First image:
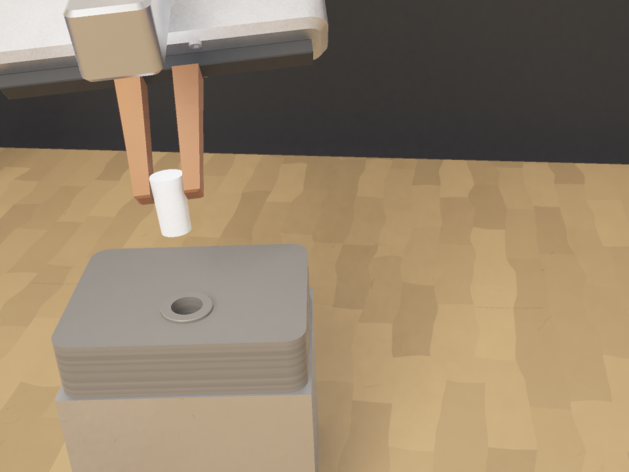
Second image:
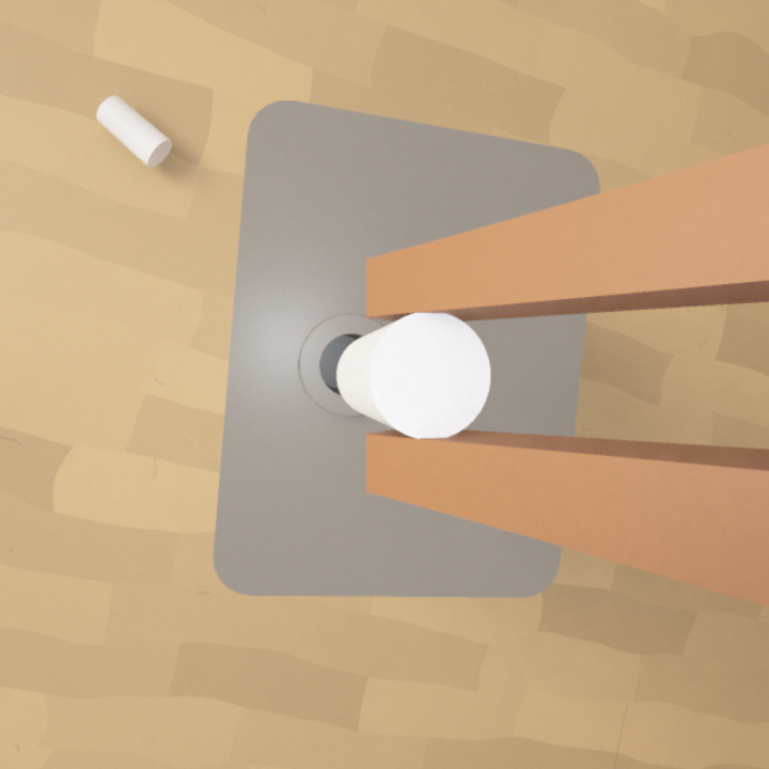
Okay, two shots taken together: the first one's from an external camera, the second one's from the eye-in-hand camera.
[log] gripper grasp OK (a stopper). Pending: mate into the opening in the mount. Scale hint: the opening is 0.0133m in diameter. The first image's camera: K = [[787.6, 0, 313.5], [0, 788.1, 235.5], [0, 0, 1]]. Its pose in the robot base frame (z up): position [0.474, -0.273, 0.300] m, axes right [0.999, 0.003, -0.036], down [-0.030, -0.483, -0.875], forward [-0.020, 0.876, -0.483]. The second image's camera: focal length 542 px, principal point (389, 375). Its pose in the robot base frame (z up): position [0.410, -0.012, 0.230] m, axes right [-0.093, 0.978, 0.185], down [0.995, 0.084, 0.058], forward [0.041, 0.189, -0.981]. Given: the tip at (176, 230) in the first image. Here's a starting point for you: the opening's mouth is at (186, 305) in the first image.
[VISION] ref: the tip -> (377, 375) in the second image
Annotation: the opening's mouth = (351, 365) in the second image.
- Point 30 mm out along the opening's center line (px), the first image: (178, 243)
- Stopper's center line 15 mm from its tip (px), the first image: (169, 195)
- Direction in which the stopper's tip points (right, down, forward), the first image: [0.10, 0.90, 0.41]
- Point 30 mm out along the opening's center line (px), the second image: (373, 373)
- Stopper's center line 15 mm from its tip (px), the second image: (407, 375)
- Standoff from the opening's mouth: 36 mm
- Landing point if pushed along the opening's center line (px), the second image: (349, 365)
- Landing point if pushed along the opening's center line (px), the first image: (186, 306)

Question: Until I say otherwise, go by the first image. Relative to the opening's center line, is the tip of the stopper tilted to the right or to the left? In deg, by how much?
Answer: 3° right

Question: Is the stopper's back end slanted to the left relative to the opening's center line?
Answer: Yes

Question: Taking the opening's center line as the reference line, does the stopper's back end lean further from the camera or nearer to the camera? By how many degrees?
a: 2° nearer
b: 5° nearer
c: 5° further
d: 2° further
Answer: c

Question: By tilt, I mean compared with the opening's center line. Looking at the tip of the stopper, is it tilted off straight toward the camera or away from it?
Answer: Toward

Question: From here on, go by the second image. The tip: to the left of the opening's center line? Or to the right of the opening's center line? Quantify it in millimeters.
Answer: 0 mm

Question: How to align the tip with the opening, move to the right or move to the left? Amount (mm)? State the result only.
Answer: 0 mm
